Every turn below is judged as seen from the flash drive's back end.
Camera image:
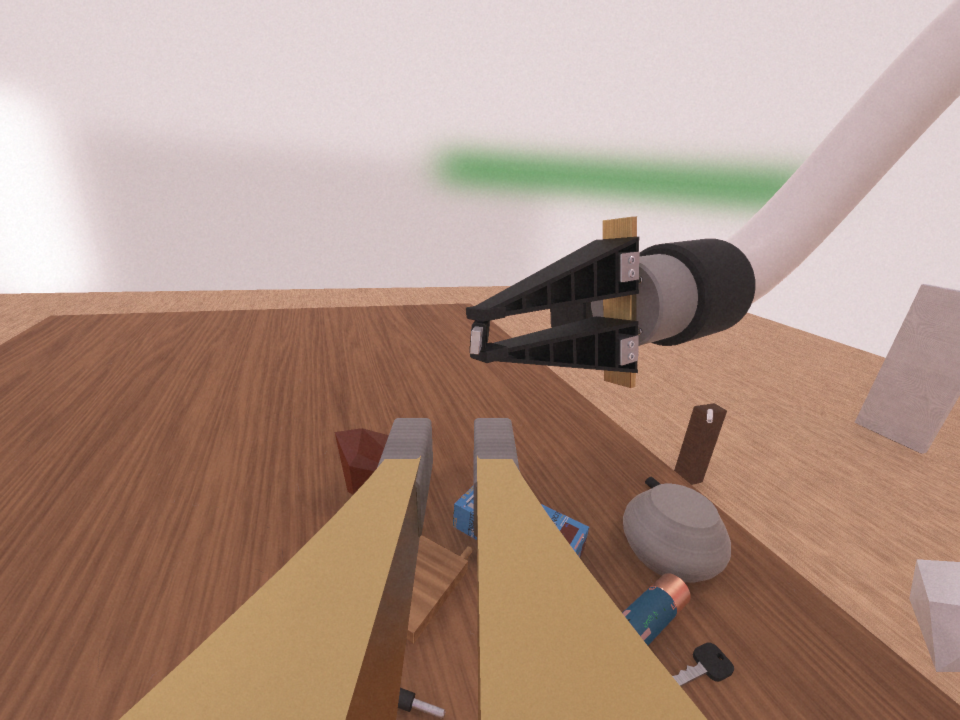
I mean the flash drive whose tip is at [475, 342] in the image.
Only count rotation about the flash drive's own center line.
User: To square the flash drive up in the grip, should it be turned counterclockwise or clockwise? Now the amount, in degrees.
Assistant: Clockwise, 10°
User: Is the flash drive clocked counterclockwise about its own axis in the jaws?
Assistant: Yes
